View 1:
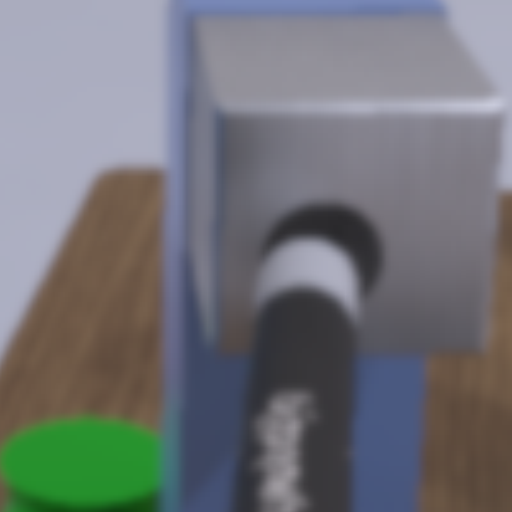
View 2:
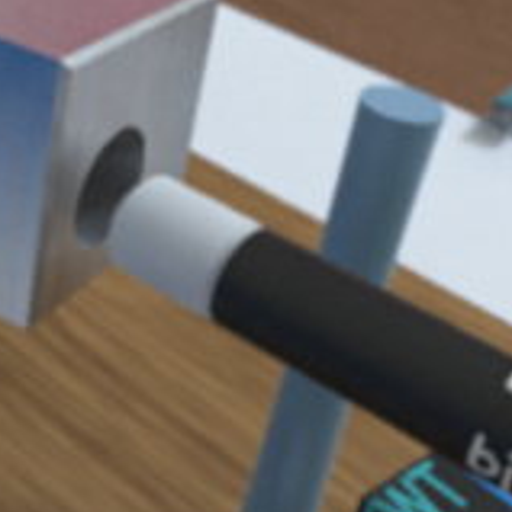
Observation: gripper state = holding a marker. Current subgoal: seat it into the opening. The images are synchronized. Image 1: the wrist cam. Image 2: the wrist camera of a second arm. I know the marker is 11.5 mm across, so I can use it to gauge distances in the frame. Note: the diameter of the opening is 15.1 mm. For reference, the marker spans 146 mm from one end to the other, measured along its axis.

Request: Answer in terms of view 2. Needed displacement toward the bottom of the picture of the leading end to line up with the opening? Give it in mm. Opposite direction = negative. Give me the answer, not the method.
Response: -2.1
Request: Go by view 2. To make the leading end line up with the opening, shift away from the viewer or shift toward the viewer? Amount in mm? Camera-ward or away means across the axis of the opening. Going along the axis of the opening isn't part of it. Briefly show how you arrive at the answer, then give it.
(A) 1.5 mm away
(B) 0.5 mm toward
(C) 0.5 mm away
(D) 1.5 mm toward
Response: View 2: leading end at (136, 218), opening at (111, 187)
View 1: leading end at (307, 281), opening at (322, 258)
Let g be the gap along the axis, d the offset away from view 2's camera, and s the offset downward in view 2
s ≈ 2.1 mm
In view 2 it looks 4.0 mm out along the axis: 0.92 g + 0.4 d = 4.0
In view 1 it looks -2.6 mm across the axis (right is positive): 0.6 d - 0.8 s = -2.6
Solving: g = 5.0 mm, d = -1.5 mm
So: A
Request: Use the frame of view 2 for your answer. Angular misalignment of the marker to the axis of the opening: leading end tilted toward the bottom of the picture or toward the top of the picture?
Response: Up
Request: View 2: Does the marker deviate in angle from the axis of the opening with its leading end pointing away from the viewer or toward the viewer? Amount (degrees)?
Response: Away, 8°
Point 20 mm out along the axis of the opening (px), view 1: (346, 327)
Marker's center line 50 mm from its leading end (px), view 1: (293, 480)
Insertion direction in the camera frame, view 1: [0.00, -0.33, 0.94]
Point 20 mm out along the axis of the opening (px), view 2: (267, 255)
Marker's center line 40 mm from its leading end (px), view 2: (465, 399)
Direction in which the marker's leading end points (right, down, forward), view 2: [-0.75, -0.41, 0.52]
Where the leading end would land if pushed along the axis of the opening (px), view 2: (98, 201)
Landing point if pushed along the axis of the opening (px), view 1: (302, 265)
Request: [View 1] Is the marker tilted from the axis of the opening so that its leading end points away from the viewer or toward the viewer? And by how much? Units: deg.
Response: Away, 4°
